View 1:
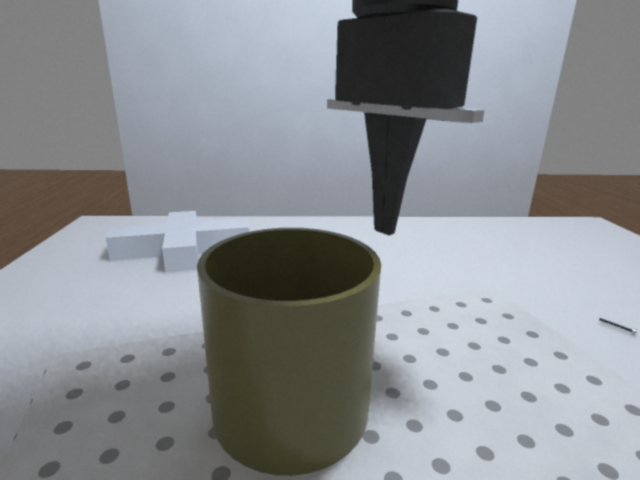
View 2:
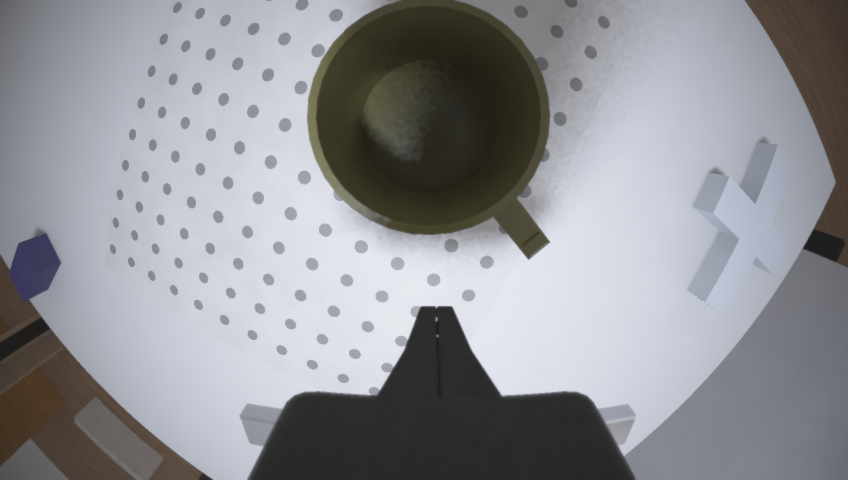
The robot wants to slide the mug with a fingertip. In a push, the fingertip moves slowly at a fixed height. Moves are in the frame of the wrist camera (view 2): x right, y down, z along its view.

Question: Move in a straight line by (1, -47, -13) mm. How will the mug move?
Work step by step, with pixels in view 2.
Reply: The push goes from (436, 310) to (440, 189).
In view 2, it goes mostly up.
The center of mass is at (436, 131). Projected to the push's height, it's at (438, 126).
The push's line passes through the center of mass.
Pushing up, through the center of mass, slides it with almost no turn.
Answer: It slides along with almost no turn.
